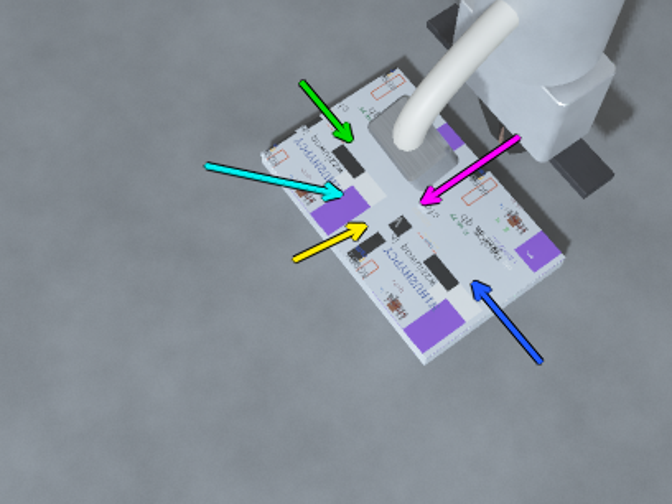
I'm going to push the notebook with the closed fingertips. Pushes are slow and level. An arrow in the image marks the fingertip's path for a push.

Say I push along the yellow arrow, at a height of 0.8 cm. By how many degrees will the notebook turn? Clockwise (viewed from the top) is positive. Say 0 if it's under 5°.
0

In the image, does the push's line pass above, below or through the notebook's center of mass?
Through it

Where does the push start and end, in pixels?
From (295, 259) to (363, 226)
